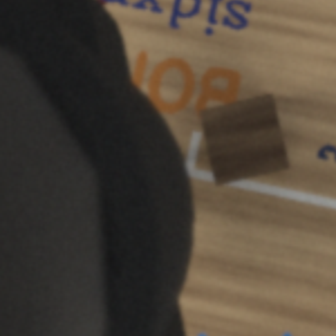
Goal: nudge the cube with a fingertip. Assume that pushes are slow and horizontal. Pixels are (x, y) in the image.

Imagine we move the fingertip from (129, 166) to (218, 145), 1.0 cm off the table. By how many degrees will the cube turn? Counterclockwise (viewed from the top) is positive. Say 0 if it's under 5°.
0

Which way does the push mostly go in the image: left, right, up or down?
right
